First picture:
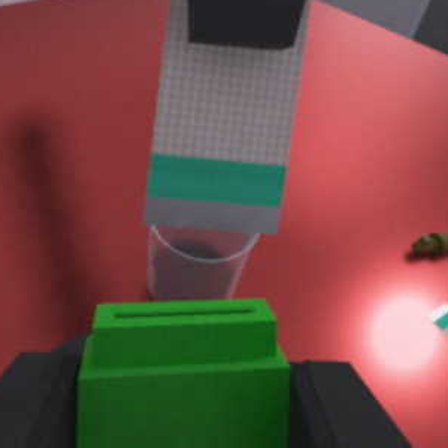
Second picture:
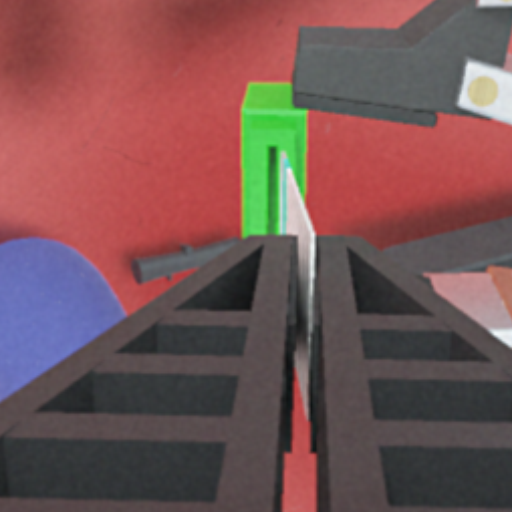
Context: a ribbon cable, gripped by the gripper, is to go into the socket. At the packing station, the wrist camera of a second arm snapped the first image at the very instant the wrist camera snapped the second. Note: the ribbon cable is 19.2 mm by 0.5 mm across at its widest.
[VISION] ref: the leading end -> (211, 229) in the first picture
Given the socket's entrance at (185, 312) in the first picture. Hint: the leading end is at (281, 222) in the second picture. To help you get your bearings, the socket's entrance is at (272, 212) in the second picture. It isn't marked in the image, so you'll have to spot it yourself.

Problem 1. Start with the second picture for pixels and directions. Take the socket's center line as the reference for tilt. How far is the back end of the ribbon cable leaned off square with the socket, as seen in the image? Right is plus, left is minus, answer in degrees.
5.3°
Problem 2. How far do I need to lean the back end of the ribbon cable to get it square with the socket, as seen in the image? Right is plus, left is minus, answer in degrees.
-5.3°
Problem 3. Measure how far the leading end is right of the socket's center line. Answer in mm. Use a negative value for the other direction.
1
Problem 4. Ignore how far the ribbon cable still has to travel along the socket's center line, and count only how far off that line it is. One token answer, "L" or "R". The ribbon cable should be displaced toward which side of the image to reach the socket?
L
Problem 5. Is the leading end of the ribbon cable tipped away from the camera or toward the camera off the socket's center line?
away
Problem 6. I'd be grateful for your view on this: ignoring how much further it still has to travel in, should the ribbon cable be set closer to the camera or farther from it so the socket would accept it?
farther
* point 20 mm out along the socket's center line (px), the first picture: (189, 172)
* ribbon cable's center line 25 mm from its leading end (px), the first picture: (234, 51)
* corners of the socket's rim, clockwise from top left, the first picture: (114, 312), (252, 307), (254, 312), (113, 317)
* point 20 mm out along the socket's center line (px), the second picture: (266, 266)
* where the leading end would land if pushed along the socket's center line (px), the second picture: (284, 192)
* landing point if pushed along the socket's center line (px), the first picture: (208, 317)
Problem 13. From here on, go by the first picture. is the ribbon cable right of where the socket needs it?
yes
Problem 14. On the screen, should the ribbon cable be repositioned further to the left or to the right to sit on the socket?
It should be repositioned further to the left.
